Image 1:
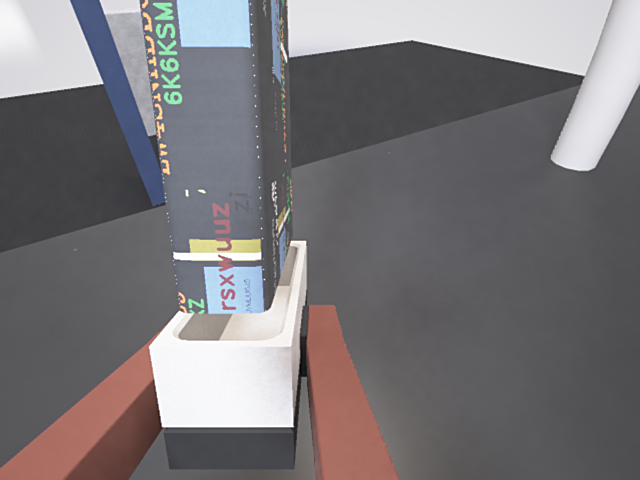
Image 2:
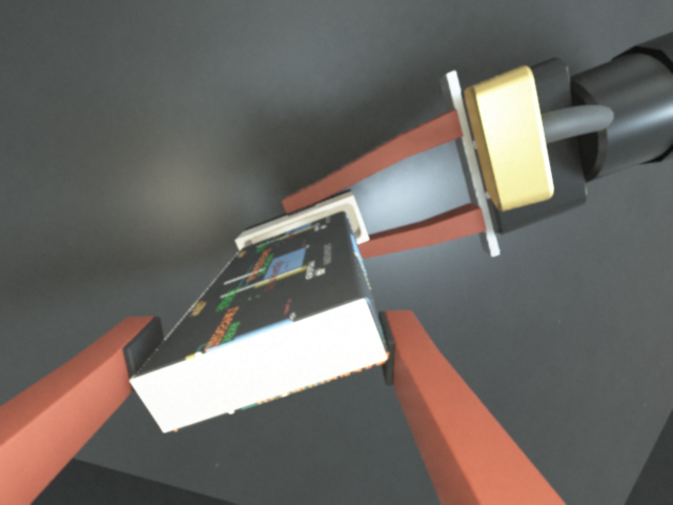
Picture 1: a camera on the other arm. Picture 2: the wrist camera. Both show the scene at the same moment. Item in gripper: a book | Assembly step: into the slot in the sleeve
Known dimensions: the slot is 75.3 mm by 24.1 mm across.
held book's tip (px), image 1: (252, 261)
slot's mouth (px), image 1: (255, 275)
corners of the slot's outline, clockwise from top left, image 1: (244, 243), (298, 243), (277, 337), (171, 337)
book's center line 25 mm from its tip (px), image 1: (248, 187)
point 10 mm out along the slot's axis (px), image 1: (253, 246)
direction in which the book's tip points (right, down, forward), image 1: [0.00, 0.96, 0.28]
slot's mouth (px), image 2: (302, 240)
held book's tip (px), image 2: (297, 245)
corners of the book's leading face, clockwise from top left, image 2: (238, 249), (345, 209), (357, 241), (253, 279)
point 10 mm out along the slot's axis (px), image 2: (301, 244)
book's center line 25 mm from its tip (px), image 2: (294, 257)
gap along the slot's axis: 3.8 mm
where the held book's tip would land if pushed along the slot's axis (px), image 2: (298, 243)
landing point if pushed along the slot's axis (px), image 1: (253, 271)
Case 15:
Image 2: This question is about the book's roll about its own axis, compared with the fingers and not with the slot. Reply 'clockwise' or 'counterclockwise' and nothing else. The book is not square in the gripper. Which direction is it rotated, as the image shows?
counterclockwise
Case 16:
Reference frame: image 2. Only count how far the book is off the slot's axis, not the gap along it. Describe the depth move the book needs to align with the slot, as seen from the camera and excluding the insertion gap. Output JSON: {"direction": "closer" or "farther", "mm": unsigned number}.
{"direction": "closer", "mm": 3.2}
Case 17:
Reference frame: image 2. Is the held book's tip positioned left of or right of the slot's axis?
left
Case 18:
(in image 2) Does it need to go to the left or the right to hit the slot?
right
